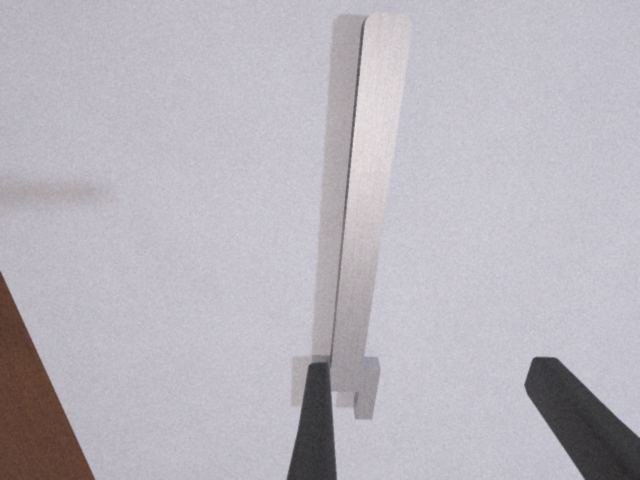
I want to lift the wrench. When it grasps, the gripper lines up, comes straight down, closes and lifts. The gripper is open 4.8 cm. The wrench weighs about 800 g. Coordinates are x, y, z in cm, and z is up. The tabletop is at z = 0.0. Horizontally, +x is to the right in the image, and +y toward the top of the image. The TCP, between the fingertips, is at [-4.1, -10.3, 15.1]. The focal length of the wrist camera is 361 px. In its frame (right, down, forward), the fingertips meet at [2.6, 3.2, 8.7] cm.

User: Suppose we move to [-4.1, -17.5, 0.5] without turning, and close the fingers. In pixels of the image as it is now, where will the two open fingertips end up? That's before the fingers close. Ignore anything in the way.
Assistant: [318, 291] and [388, 289]

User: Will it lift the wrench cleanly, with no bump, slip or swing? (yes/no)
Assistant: yes
